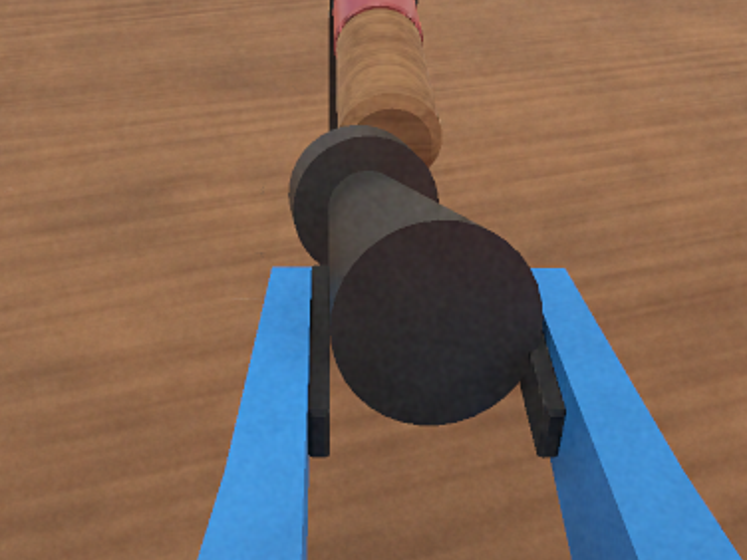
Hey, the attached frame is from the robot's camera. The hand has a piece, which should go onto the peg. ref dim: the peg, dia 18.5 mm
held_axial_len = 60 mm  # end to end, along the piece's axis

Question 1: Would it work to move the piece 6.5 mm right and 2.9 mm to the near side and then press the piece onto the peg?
Not yet. Swing the piece's tail end 8.1° left and 18.5° to the far side, pivoting on its leading end. Then make that move, and guide it straight on.
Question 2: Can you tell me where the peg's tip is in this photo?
(390, 145)
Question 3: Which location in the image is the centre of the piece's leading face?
(356, 192)
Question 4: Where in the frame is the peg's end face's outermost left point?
(349, 148)
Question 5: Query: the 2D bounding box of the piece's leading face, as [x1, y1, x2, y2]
[288, 125, 423, 257]
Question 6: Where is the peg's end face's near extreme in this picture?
(388, 108)
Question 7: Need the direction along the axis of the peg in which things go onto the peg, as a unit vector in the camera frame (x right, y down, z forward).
[0.00, -0.50, 0.87]
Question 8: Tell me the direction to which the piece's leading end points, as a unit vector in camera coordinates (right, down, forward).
[-0.11, -0.18, 0.98]
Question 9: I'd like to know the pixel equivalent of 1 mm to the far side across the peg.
5.0
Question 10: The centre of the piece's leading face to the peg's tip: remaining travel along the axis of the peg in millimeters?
9.8 mm
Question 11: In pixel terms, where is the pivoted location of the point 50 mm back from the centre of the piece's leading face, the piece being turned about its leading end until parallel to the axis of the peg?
(367, 417)
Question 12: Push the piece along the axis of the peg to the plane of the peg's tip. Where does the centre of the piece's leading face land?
(355, 162)
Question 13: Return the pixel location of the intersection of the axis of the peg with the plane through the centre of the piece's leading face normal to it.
(394, 174)
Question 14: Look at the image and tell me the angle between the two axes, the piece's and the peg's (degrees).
20.2°
